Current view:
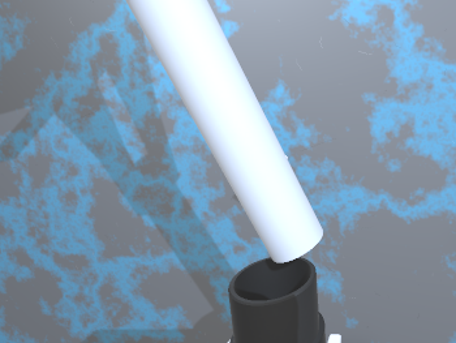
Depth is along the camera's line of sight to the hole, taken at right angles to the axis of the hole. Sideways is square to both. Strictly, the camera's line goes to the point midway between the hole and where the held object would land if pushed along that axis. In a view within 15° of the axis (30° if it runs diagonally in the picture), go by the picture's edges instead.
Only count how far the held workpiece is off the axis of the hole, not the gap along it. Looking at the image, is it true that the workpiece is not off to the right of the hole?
No
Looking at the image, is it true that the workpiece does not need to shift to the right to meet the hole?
Yes
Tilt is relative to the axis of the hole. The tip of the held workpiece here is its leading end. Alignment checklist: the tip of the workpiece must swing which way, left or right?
left
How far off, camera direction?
6.0 mm too far from the camera.
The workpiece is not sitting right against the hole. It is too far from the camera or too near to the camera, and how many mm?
Too far from the camera, by 6.0 mm.
